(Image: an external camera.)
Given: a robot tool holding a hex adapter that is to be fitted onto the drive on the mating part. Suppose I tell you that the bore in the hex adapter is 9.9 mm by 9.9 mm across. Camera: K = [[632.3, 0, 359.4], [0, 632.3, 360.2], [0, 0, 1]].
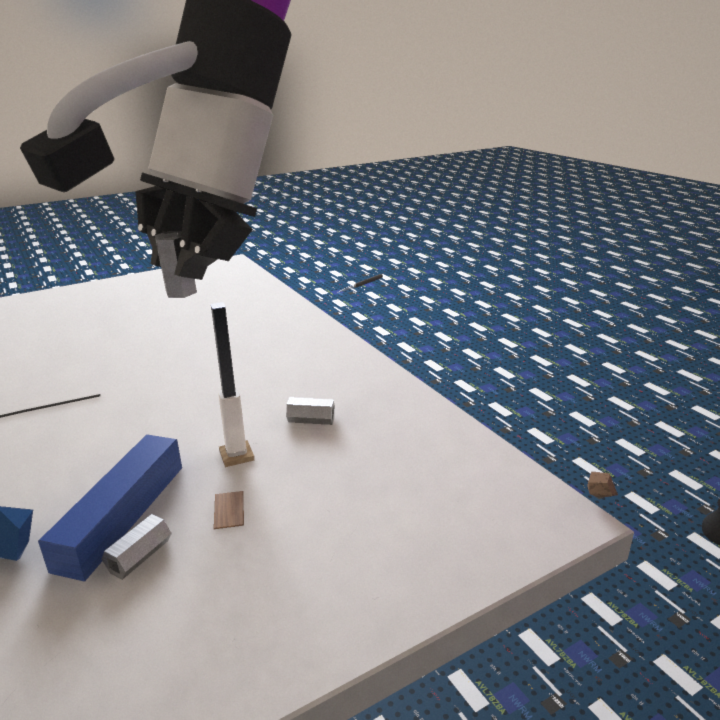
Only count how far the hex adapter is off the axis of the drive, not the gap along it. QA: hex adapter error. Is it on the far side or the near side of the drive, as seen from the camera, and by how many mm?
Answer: Near side, 19.3 mm

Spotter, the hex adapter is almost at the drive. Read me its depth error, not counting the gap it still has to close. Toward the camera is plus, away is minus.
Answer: +19.3 mm

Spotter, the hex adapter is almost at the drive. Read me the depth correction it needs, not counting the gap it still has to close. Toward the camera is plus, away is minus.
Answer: -19.3 mm

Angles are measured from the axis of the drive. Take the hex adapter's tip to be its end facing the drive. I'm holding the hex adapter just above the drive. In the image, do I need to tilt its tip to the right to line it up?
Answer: No

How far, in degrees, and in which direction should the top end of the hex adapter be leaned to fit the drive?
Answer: 1.8° to the right

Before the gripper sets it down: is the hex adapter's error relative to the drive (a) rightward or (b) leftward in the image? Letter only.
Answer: b

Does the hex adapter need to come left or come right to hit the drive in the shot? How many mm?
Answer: Right, 23.8 mm

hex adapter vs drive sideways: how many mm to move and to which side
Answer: 23.8 mm, right
